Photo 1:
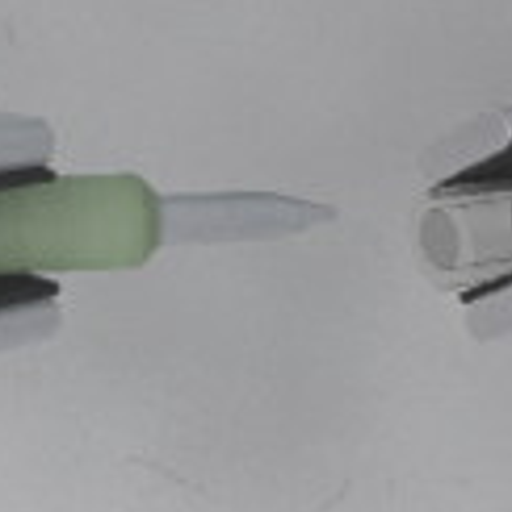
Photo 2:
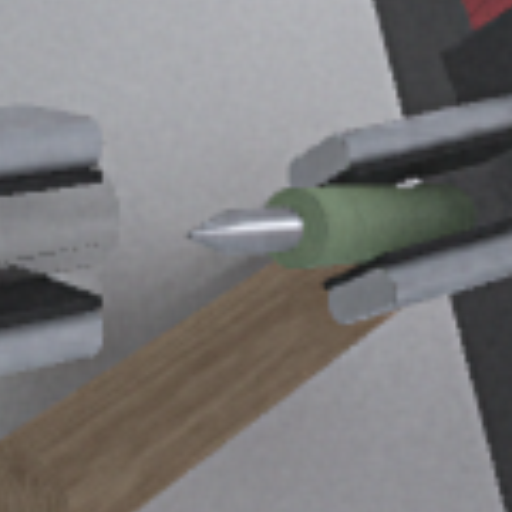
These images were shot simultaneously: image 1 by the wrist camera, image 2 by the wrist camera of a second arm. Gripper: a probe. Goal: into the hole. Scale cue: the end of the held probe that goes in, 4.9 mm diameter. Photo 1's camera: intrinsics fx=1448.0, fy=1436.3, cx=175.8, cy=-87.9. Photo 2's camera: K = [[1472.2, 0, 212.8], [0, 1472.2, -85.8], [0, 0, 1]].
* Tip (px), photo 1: (339, 213)
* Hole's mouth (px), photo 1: (439, 239)
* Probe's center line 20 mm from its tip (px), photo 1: (141, 220)
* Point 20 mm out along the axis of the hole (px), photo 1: (275, 266)
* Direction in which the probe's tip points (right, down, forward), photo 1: [0.99, 0.00, 0.17]
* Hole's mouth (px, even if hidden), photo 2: (90, 212)
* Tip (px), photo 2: (189, 235)
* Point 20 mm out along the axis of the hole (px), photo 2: (247, 183)
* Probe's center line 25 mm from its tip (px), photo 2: (314, 226)
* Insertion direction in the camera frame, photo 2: [-0.79, 0.03, -0.62]
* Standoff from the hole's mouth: 11.6 mm
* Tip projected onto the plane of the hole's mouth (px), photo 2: (95, 254)
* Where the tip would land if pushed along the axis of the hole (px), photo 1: (431, 199)
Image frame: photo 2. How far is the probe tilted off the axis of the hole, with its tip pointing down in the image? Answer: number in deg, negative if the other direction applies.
-5
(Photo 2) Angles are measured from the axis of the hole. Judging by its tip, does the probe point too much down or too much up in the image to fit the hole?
up
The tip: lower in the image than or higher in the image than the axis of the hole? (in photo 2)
Lower
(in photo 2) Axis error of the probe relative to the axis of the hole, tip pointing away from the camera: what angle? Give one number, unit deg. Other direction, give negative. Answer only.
-19
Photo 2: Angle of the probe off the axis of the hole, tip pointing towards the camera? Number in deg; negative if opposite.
19
